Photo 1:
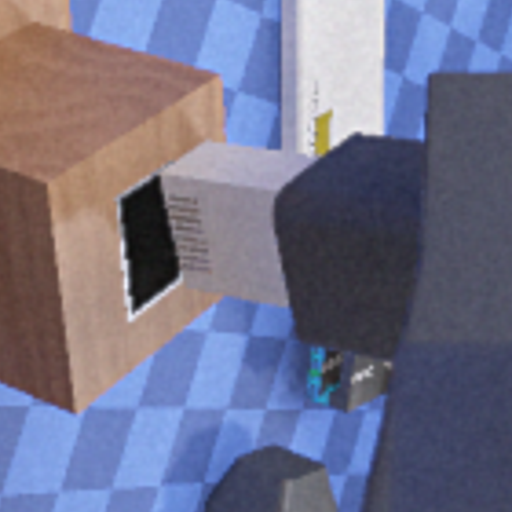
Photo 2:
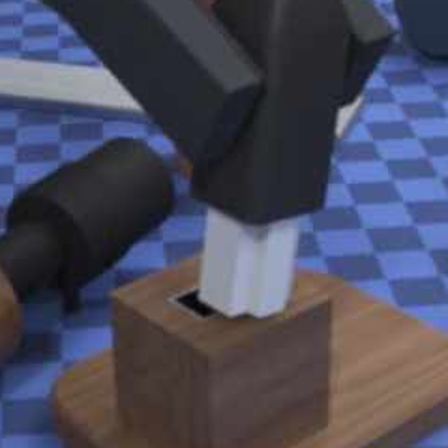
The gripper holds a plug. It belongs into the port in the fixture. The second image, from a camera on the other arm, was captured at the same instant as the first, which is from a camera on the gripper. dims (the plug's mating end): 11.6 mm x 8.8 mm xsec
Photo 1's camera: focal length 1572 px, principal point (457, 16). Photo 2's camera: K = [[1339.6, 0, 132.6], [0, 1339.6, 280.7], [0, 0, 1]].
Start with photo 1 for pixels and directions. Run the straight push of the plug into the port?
No. Swing the plug's back end 7 degrees toward the bottom of the picture and 6 degrees to the far side, pivoting on its leading end. Shift the plug 3.4 mm toward the bottom of the picture and 3.4 mm to the near side. Then slide it straight in.
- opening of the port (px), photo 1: (151, 239)
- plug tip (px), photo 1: (193, 213)
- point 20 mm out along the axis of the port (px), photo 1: (338, 305)
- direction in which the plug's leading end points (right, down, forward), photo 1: [-0.85, -0.06, 0.52]
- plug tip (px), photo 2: (244, 300)
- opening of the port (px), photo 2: (219, 294)
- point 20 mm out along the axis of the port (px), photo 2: (217, 169)
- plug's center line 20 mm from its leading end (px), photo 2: (260, 167)
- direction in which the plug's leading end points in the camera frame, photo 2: [-0.08, 0.90, 0.42]
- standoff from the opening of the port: 1.0 mm
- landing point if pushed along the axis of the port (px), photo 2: (244, 306)
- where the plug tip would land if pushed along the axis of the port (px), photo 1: (184, 210)
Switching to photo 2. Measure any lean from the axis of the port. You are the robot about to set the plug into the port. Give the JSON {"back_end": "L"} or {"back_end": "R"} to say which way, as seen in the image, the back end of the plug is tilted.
{"back_end": "R"}
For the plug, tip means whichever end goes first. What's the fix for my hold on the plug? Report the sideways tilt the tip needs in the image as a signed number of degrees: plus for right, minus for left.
7°
